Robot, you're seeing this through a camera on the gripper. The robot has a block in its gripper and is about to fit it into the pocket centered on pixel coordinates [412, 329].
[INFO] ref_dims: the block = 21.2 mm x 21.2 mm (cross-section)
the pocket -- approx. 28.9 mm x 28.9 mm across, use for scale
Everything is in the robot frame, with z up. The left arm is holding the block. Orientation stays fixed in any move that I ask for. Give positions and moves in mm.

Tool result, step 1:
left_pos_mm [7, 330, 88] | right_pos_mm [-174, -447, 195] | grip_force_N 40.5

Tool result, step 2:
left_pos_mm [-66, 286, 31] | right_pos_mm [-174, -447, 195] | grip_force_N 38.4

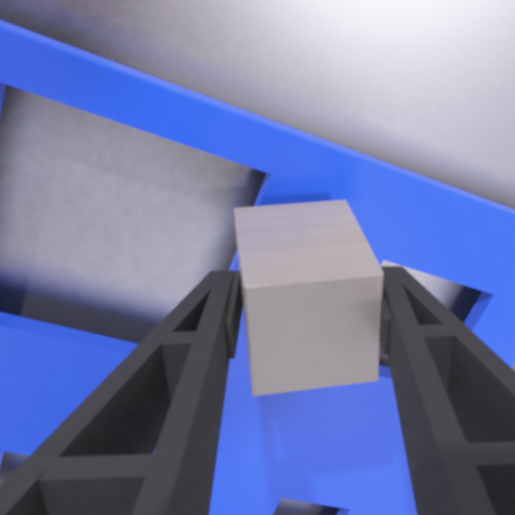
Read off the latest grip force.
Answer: 38.4 N

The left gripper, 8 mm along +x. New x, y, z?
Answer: [-58, 286, 31]
